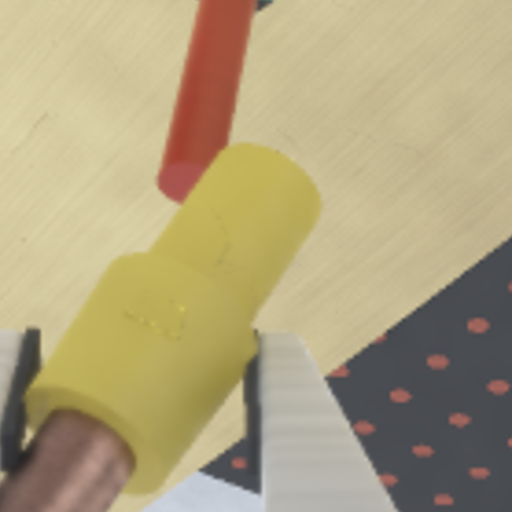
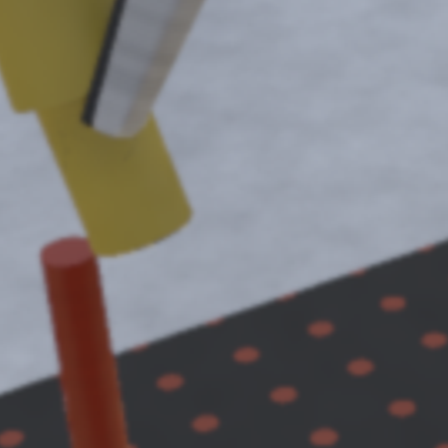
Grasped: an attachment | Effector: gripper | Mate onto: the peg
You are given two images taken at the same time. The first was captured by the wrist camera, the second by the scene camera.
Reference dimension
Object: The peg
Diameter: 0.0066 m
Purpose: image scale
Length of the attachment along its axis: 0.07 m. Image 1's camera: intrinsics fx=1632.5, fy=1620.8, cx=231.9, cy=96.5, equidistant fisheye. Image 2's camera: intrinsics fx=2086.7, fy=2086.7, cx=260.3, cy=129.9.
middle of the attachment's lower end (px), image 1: x=268, y=186
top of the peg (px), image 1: x=188, y=184
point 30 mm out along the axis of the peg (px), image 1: x=136, y=423
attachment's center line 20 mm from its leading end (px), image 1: x=171, y=327
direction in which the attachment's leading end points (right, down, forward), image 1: [0.46, -0.62, 0.64]
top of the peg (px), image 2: x=68, y=250
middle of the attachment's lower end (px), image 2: x=144, y=234
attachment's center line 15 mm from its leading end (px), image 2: x=93, y=111
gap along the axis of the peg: 2.5 mm
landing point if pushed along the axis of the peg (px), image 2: x=147, y=253
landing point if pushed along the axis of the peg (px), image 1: x=272, y=168
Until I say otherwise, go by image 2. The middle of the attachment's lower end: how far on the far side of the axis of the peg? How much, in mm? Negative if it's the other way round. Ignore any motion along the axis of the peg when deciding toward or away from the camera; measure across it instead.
-3.5
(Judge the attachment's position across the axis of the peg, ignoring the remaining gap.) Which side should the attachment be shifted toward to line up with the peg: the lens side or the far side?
the far side
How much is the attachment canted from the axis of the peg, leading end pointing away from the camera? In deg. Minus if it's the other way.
-14
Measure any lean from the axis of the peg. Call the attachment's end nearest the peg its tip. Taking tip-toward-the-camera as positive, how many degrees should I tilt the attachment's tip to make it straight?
-14 degrees
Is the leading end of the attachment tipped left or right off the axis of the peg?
right
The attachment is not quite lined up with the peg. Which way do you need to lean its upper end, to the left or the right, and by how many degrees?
To the right, 13°
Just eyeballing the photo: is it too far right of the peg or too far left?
It's too far right.
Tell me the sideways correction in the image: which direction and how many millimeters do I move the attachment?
Left, 8.7 mm
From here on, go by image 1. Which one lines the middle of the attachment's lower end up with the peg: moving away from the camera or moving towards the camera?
away
